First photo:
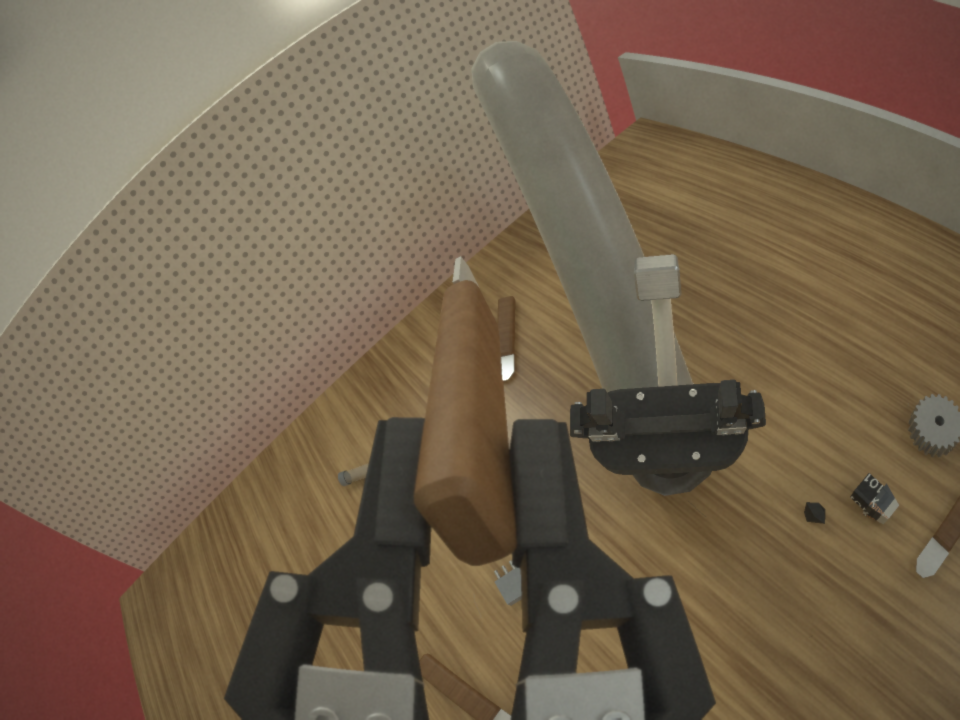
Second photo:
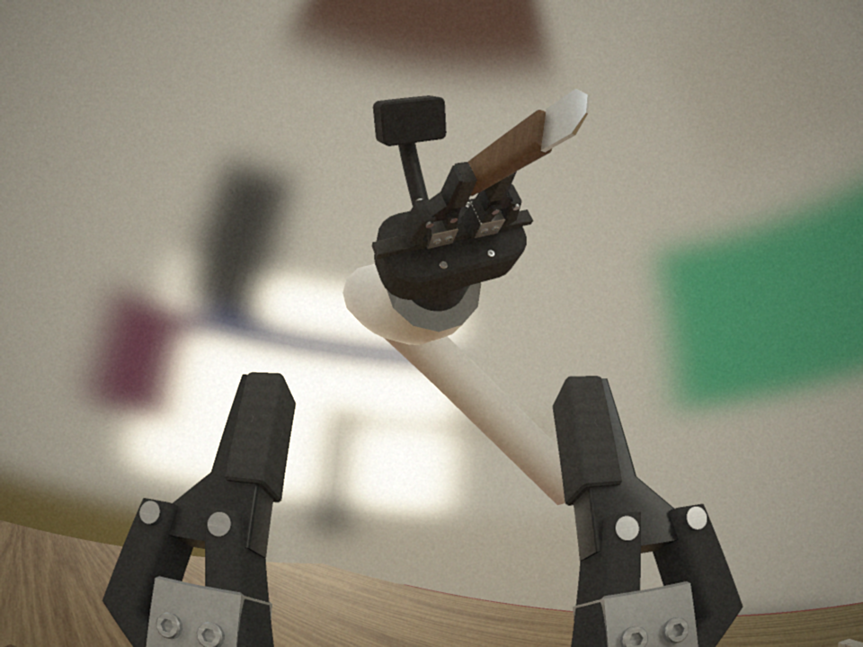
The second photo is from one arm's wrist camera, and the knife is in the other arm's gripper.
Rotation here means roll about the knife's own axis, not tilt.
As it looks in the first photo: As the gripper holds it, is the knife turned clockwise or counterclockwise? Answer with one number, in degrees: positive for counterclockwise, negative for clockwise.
+26.4

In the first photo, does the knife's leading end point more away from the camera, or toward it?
Away
